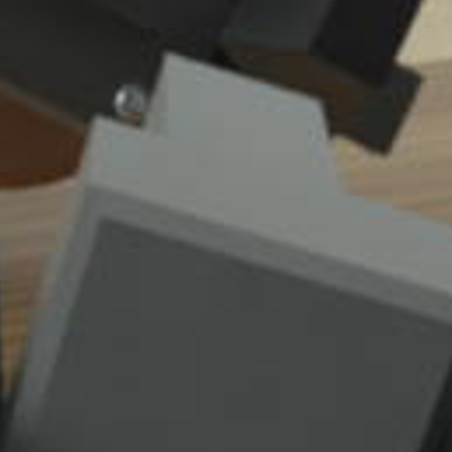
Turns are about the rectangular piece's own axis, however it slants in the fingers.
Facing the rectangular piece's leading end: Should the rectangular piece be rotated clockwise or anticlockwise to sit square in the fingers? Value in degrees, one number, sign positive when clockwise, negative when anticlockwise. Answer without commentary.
18.5
